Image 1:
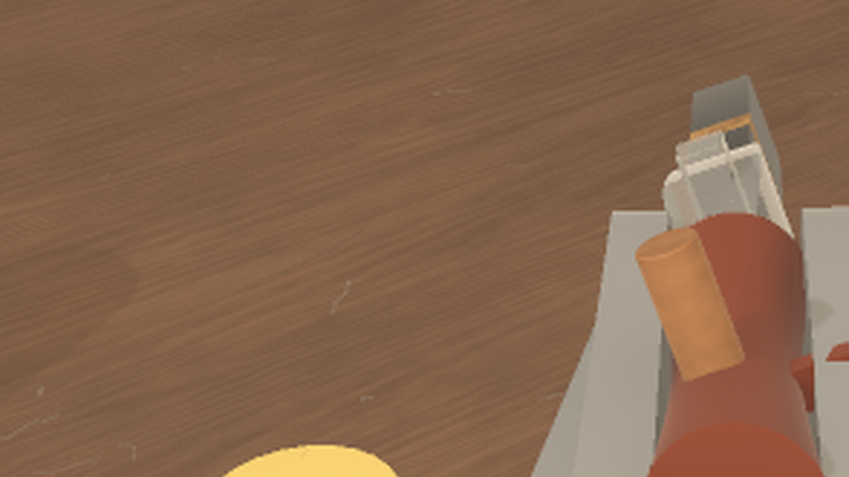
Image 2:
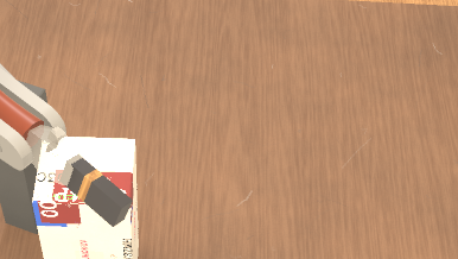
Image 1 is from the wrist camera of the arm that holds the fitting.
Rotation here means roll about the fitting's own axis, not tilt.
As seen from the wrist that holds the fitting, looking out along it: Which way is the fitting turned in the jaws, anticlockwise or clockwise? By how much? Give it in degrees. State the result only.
19° anticlockwise
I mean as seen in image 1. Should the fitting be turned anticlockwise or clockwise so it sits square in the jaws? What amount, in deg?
19° clockwise
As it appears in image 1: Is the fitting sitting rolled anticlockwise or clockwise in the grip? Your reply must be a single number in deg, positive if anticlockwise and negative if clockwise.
+19
